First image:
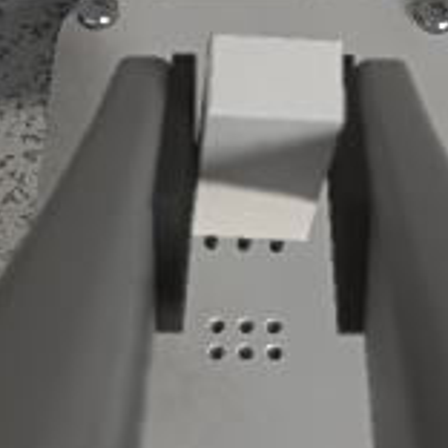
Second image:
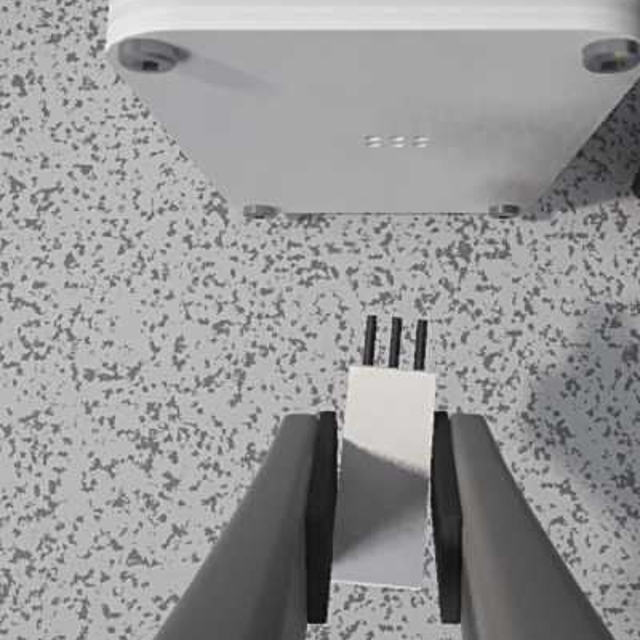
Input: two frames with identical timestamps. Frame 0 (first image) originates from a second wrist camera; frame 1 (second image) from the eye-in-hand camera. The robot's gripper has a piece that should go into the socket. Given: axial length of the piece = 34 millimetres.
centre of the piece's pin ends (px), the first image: (243, 229)
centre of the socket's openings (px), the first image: (245, 338)
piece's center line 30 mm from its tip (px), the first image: (271, 95)
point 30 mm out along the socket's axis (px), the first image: (244, 209)
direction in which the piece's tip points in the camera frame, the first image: [-0.10, 0.51, 0.86]
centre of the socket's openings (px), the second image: (396, 141)
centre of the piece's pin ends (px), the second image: (397, 320)
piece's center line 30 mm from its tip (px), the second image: (377, 553)
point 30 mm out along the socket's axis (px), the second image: (397, 350)
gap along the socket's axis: 26 mm
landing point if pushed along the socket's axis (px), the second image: (396, 141)
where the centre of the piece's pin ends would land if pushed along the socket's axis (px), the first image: (244, 338)
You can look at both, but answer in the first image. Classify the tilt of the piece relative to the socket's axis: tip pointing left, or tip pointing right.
left
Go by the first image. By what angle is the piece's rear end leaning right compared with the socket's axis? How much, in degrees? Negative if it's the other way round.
5
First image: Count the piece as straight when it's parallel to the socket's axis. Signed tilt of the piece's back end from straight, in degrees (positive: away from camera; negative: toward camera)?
-8°
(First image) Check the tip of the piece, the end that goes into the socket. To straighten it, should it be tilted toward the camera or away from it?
Toward the camera
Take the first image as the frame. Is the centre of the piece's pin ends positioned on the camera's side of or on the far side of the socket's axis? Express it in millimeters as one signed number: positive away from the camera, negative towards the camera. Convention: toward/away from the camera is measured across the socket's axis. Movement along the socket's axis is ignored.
0
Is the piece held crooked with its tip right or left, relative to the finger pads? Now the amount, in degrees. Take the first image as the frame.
left, 5°
